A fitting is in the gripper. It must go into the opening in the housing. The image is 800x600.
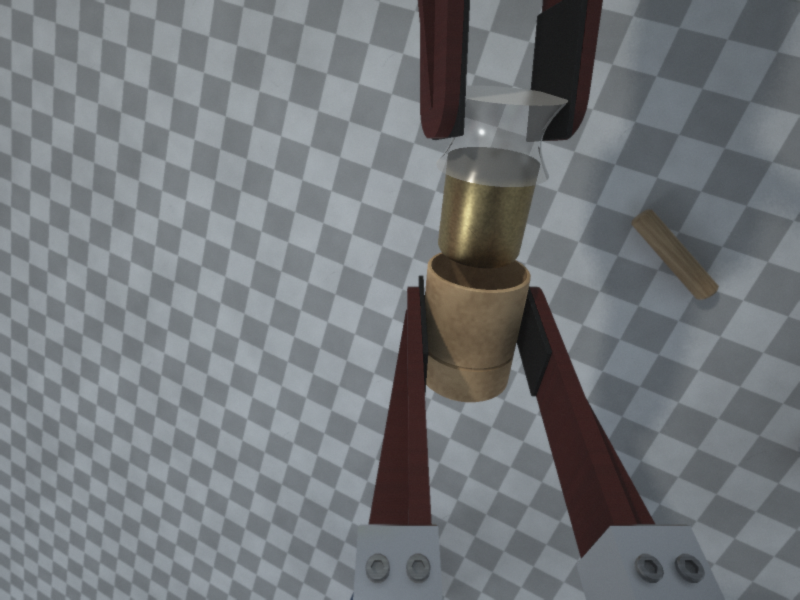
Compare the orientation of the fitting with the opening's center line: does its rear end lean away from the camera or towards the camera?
towards
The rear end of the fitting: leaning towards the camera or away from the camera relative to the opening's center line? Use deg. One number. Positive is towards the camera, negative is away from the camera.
5
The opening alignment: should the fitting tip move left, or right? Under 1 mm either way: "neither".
right
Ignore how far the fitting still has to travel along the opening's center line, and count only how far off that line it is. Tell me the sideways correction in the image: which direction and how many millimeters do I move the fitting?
Right, 1.3 mm
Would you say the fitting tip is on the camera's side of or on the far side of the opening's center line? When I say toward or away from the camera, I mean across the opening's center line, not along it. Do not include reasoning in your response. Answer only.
far side
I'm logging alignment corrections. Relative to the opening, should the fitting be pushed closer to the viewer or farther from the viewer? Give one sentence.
It should be pushed closer to the viewer.
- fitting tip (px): (477, 249)
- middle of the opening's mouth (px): (478, 267)
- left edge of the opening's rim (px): (431, 261)
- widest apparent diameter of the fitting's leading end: 78 px
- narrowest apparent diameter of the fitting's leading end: 34 px
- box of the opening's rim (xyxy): [431, 249, 527, 289]
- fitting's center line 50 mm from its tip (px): (504, 96)
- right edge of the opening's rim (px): (527, 274)
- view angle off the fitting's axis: 64°
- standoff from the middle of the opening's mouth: 3.9 mm
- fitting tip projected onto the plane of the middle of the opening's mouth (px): (476, 259)
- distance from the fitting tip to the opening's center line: 7.3 mm
